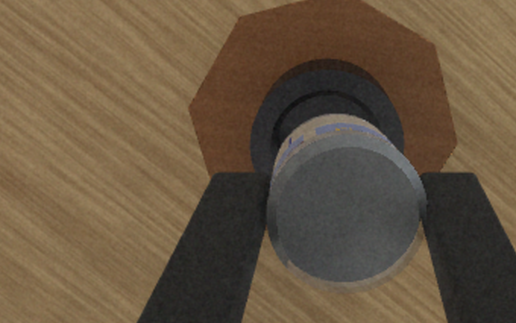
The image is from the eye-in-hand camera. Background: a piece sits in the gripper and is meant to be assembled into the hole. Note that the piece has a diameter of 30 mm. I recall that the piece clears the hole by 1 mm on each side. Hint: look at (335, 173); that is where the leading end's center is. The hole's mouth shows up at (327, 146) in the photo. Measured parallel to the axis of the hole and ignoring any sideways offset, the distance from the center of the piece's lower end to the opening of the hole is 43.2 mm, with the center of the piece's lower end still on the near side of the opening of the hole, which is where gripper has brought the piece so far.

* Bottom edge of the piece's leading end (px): (336, 225)
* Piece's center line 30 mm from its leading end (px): (345, 206)
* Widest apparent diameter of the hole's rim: 101 px
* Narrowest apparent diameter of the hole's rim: 97 px
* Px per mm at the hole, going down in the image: 3.1
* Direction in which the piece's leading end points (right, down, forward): [-0.08, -0.07, 0.99]
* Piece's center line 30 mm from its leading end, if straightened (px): (339, 222)
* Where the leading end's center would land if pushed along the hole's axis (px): (332, 130)
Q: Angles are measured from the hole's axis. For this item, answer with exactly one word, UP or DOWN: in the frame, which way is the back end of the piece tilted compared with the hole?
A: UP
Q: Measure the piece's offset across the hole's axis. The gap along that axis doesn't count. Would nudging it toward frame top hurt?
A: Yes
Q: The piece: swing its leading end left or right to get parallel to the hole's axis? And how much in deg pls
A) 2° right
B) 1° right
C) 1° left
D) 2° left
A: A
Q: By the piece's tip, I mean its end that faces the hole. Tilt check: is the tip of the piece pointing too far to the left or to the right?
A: left
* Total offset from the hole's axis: 5 mm
